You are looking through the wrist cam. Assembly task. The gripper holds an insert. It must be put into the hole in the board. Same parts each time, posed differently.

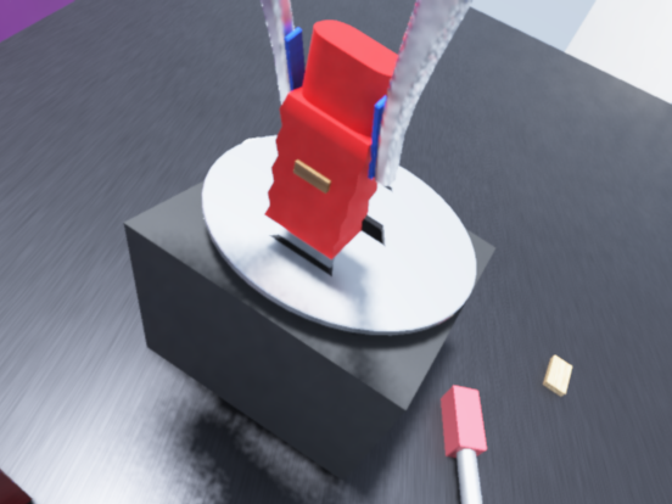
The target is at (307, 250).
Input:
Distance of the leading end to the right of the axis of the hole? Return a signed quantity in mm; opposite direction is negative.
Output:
0.0
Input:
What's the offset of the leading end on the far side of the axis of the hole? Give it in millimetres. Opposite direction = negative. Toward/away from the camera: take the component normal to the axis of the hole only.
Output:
0.0
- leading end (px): (308, 246)
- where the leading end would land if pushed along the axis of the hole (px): (306, 250)

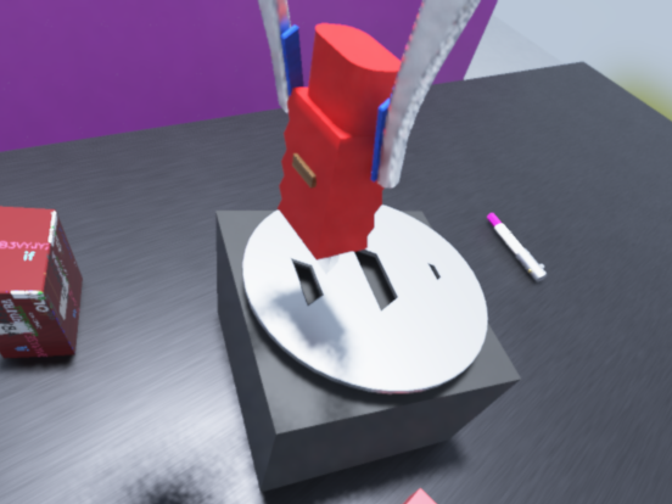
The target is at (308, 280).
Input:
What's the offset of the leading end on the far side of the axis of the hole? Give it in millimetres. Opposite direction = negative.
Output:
-11.4
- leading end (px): (318, 251)
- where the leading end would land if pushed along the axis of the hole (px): (306, 299)

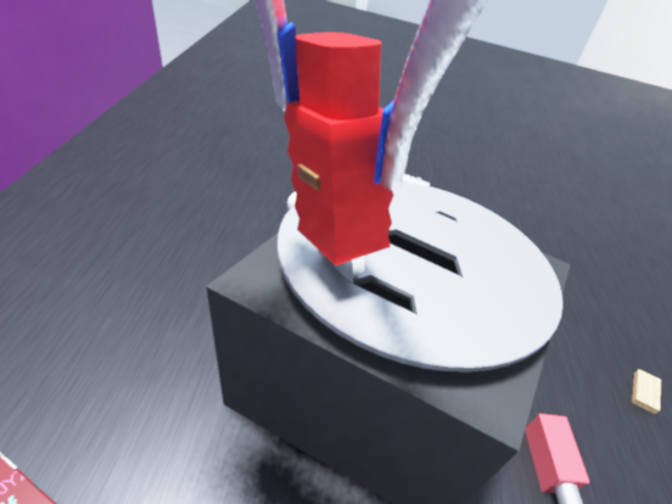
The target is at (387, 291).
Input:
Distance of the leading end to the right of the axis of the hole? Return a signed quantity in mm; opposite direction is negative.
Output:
-18.2
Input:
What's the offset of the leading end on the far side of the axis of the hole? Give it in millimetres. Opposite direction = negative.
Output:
4.8
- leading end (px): (343, 265)
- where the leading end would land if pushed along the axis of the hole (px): (341, 271)
